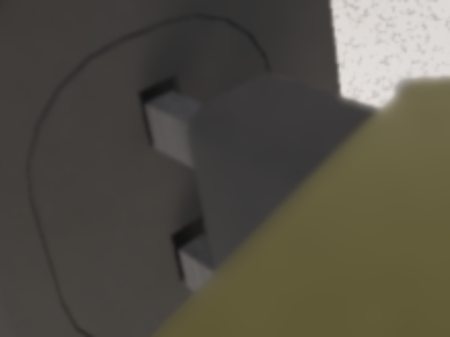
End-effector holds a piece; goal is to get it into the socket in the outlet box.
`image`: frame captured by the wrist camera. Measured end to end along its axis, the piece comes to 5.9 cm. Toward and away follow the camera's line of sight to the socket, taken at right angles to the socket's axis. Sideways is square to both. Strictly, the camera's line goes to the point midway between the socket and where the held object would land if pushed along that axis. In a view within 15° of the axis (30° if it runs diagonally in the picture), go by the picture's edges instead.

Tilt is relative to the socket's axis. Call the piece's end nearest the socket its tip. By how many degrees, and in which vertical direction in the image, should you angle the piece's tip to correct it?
2° up
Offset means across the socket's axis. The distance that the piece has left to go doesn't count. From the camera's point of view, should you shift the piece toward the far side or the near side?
The far side
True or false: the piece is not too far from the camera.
True
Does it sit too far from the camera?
No.
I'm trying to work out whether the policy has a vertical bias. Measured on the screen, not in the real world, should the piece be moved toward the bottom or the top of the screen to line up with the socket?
Top
